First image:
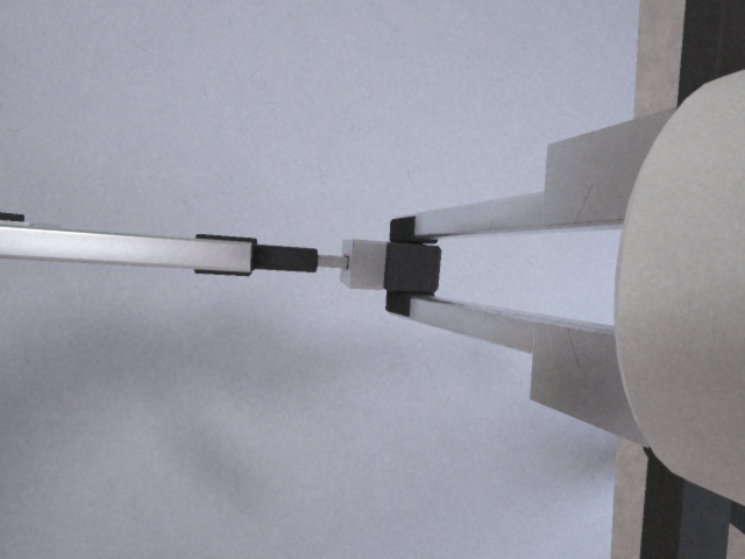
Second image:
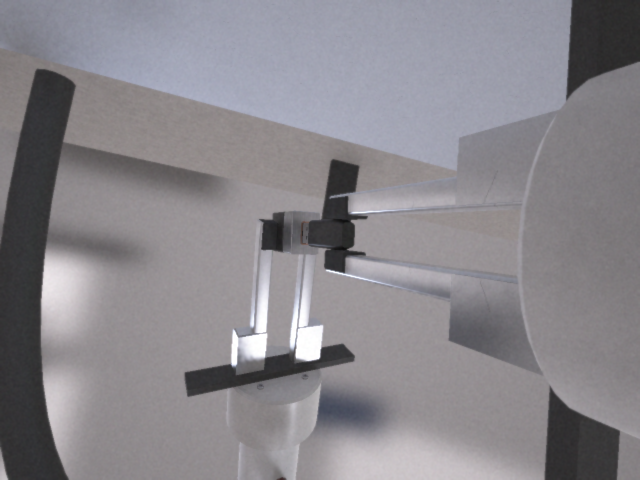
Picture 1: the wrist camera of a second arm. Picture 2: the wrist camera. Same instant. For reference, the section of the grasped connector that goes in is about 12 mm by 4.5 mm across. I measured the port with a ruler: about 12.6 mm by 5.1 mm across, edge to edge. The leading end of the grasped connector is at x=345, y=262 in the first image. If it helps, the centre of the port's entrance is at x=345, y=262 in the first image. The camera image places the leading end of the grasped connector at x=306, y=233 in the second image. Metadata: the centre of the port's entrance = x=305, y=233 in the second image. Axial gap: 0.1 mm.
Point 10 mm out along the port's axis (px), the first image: x=321, y=260
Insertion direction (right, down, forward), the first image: [0.97, 0.05, 0.24]
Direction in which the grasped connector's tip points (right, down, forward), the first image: [0.97, 0.05, 0.24]
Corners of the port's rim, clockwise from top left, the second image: x=302, y=222, x=310, y=223, x=309, y=243, x=301, y=243
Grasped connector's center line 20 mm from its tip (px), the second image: x=321, y=233
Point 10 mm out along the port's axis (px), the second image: x=313, y=233
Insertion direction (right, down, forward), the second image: [-0.47, -0.04, 0.88]
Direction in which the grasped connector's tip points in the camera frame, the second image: [-0.47, -0.04, 0.88]
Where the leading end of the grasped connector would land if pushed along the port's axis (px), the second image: x=305, y=233
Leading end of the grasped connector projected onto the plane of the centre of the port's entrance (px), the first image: x=345, y=262
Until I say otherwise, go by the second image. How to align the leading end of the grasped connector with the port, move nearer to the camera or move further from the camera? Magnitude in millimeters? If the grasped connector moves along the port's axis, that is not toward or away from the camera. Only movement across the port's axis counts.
0.0 mm
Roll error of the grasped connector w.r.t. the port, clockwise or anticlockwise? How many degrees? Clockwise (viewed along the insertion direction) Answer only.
0.0°
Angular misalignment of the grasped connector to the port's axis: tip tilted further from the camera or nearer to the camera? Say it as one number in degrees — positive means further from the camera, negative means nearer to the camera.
0.0
